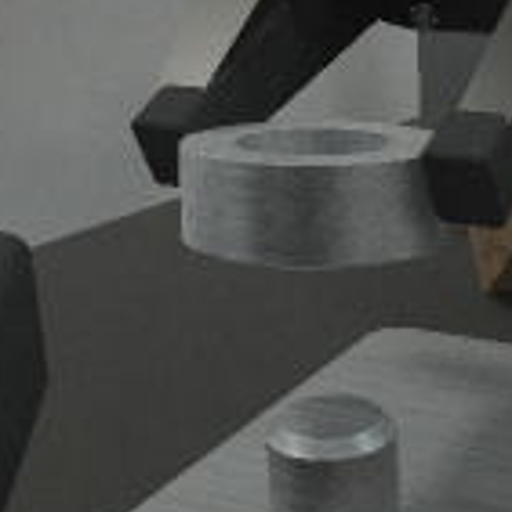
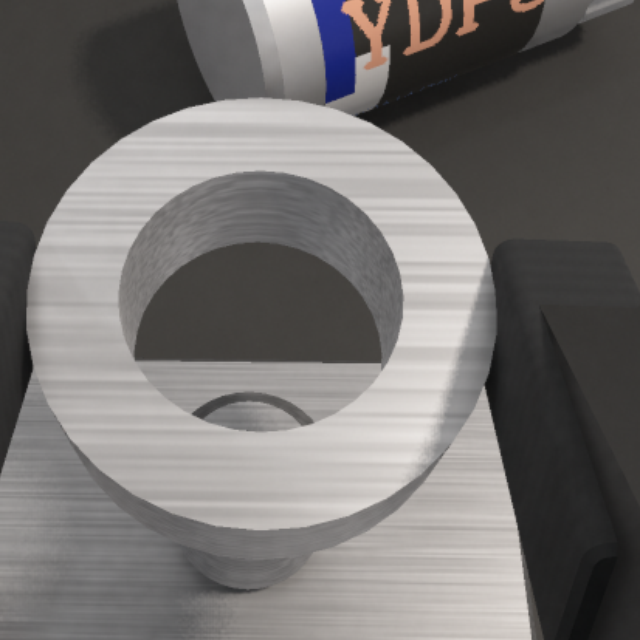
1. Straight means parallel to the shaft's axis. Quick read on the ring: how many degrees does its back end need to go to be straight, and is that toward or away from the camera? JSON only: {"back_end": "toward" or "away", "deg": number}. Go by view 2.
{"back_end": "away", "deg": 6}
